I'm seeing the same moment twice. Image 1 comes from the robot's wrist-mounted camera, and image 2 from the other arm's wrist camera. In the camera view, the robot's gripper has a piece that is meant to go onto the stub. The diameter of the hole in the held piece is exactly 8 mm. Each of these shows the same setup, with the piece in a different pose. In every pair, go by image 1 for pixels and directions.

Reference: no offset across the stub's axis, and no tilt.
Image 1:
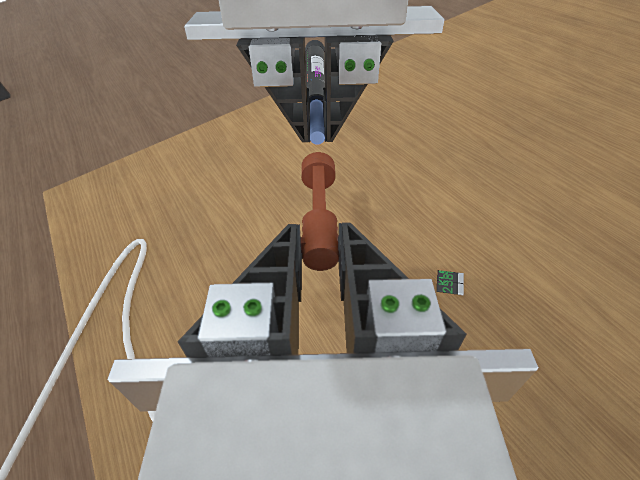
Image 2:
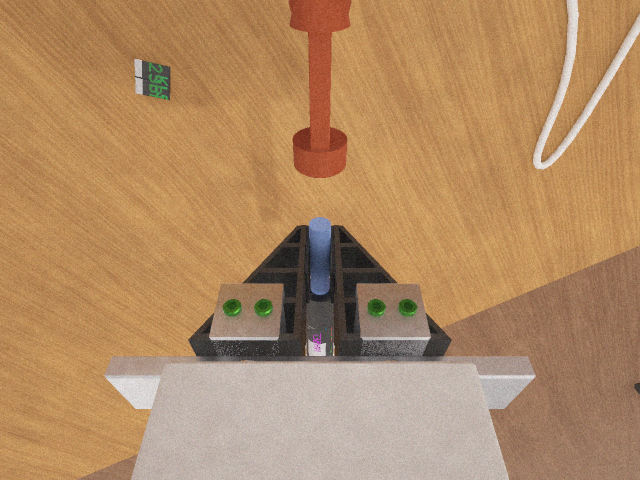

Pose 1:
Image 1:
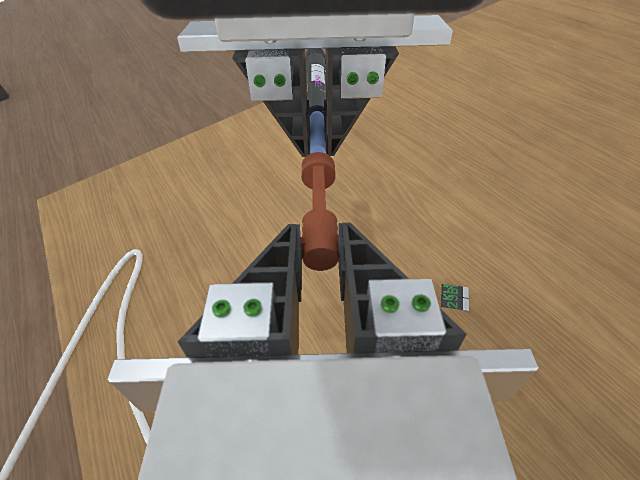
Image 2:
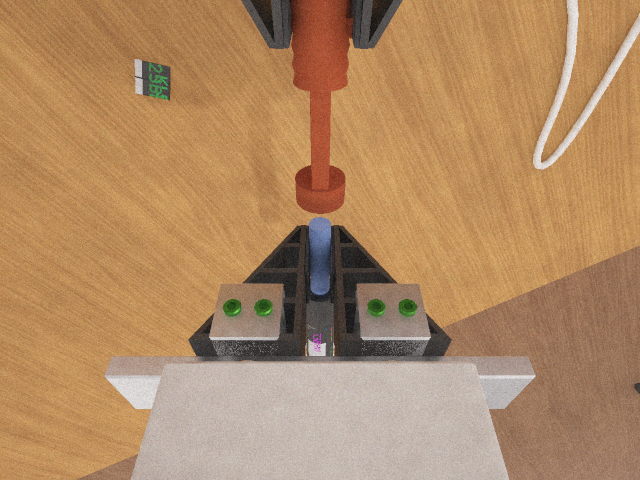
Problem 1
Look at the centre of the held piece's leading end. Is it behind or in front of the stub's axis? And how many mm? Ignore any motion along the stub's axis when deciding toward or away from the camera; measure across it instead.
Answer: 0.0 mm

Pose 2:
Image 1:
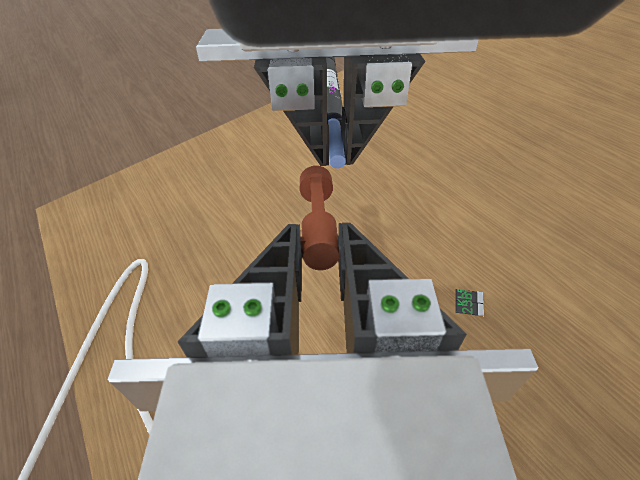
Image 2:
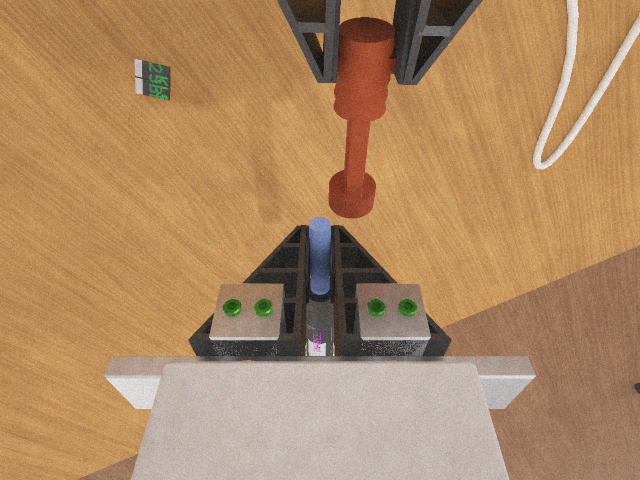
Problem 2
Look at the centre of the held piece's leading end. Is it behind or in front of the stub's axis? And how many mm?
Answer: Behind, 6.0 mm

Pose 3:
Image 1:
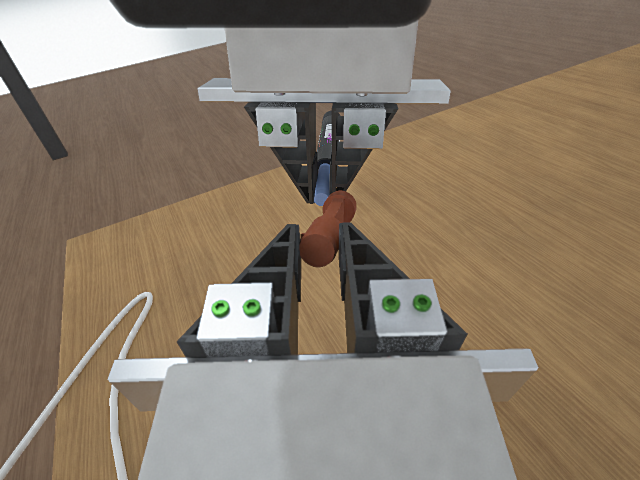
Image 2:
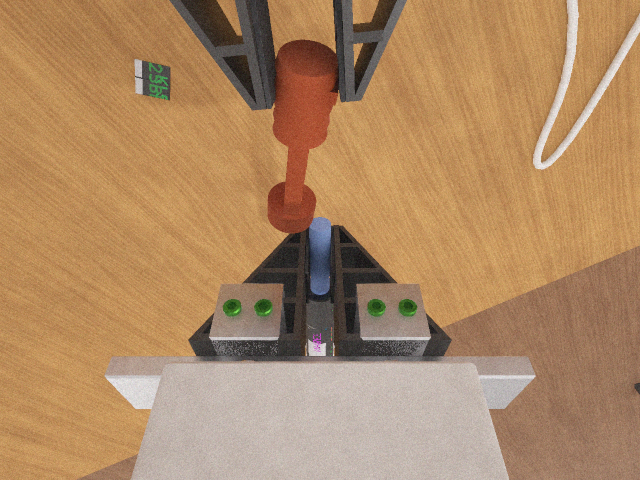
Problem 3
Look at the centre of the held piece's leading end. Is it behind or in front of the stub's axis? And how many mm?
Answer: Behind, 0.6 mm

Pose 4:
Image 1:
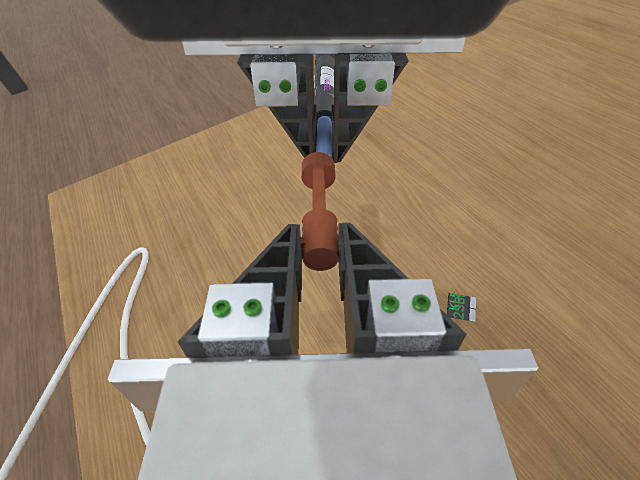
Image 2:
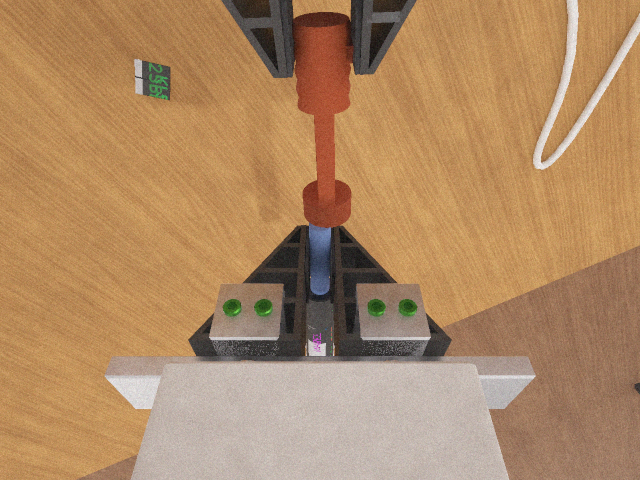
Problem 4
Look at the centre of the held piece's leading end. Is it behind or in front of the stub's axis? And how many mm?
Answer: Behind, 0.1 mm
